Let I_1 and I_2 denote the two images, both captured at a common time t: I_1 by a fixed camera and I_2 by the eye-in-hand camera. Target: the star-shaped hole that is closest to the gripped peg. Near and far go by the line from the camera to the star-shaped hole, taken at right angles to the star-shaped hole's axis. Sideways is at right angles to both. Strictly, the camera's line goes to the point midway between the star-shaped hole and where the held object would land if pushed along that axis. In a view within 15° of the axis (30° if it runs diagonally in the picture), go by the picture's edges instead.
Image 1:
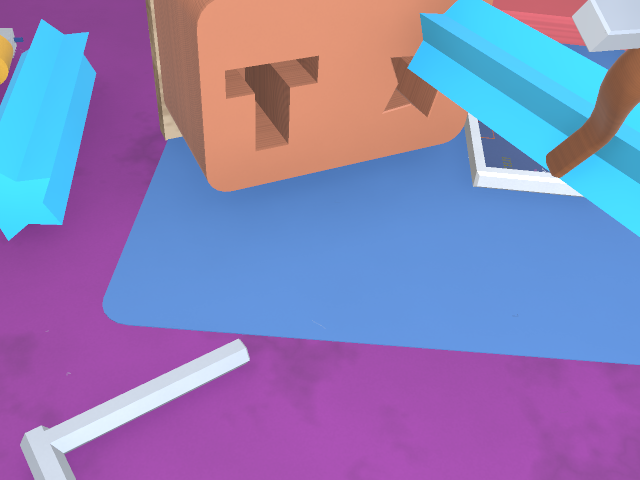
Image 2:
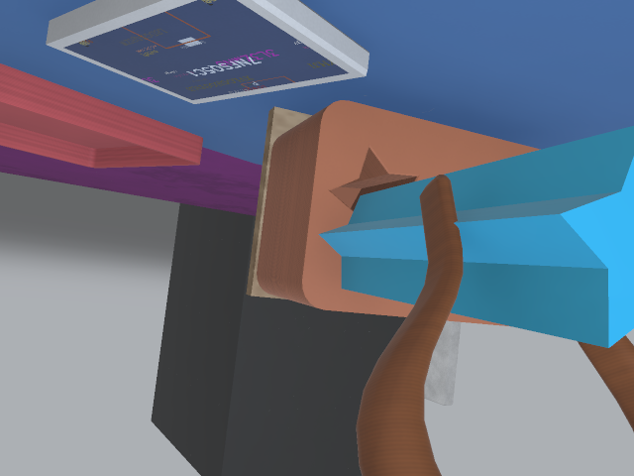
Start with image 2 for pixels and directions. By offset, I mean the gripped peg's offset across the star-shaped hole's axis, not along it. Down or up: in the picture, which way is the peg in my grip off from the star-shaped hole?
down
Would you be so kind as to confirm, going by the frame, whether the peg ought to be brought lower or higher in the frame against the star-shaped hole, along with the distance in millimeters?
Higher, 16.3 mm
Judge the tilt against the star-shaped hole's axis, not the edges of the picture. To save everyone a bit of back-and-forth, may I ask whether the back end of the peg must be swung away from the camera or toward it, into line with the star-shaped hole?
Away
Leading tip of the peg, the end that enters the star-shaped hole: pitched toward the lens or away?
Away
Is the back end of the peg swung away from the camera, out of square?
No
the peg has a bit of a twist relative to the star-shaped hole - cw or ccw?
cw
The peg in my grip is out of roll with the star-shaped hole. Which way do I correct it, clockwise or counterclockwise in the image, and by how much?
Counterclockwise, by 5°.
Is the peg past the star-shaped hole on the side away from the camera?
No
